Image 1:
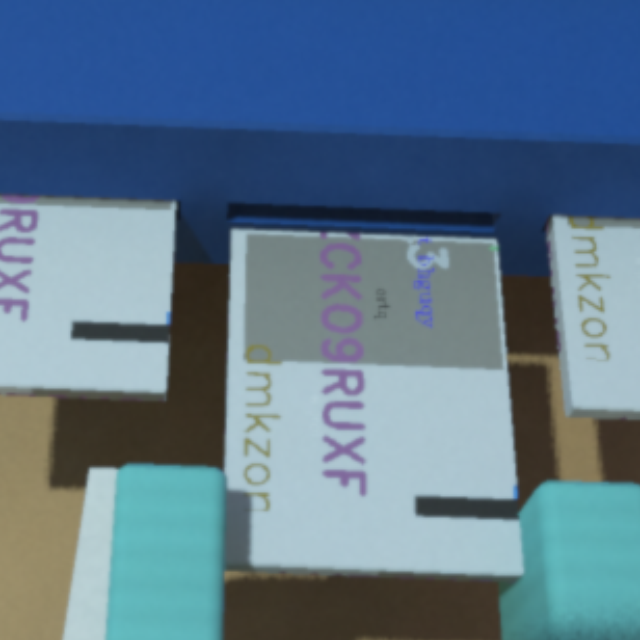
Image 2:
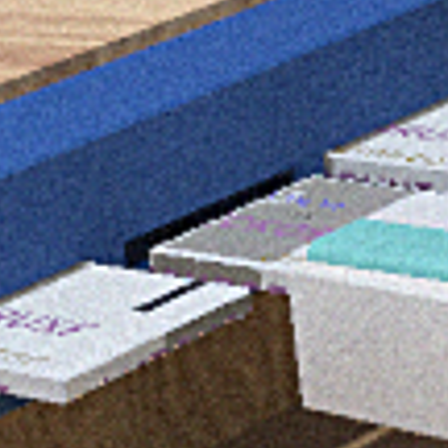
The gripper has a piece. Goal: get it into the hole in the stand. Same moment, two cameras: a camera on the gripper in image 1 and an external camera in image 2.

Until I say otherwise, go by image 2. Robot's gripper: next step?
It's lined up and straight, so push it straight in.
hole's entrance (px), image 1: (362, 217)
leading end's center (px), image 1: (362, 239)
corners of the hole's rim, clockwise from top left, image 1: (227, 202), (502, 212), (494, 232), (226, 221)
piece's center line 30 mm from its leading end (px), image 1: (370, 550)
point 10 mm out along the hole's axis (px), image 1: (364, 311)
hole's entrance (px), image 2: (214, 218)
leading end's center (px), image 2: (232, 222)
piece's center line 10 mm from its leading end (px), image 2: (314, 234)
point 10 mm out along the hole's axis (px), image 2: (295, 229)
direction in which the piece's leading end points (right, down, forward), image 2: [-0.80, -0.10, 0.59]
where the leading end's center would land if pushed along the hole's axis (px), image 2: (214, 220)
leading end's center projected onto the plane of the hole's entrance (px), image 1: (362, 218)
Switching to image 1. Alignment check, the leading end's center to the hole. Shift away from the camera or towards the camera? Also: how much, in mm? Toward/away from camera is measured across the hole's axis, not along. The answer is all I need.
towards, 0.2 mm
